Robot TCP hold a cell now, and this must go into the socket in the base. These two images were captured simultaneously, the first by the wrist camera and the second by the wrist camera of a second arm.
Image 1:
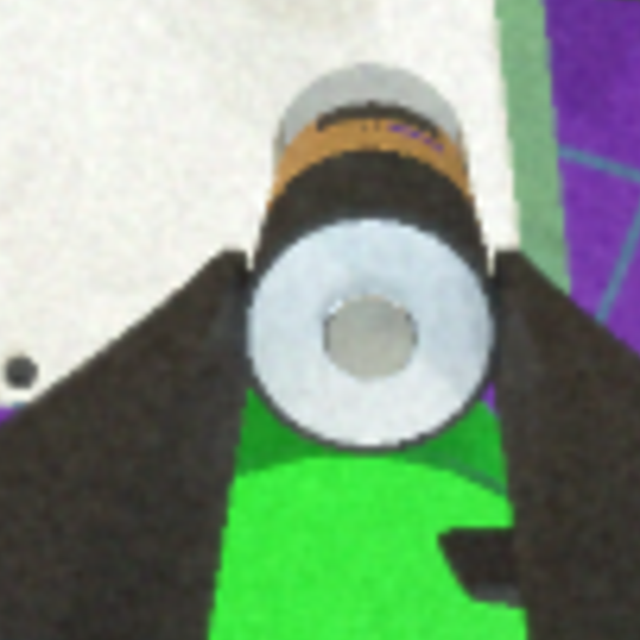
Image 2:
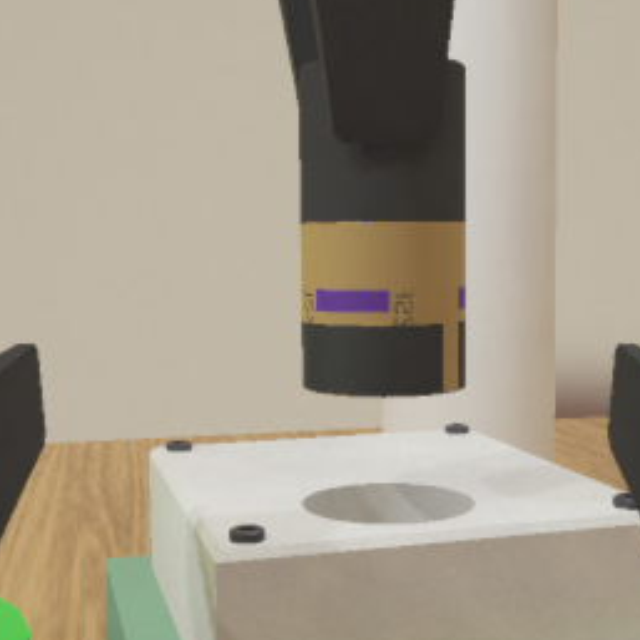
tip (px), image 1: (372, 198)
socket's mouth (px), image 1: (369, 159)
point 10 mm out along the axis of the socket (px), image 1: (369, 176)
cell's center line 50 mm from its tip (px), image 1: (369, 335)
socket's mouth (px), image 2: (388, 502)
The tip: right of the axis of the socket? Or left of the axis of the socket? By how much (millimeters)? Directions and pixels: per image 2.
left, 1 mm
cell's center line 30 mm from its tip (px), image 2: (382, 197)
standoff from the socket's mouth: 19 mm
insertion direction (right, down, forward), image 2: [0.01, 1.00, 0.08]
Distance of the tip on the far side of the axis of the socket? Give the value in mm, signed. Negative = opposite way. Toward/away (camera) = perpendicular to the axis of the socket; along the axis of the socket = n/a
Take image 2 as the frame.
0
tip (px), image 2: (384, 387)
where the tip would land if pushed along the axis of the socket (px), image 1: (372, 163)
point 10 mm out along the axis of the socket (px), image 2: (387, 440)
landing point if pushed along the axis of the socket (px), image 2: (384, 502)
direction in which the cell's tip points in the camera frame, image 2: [0.01, 1.00, 0.08]
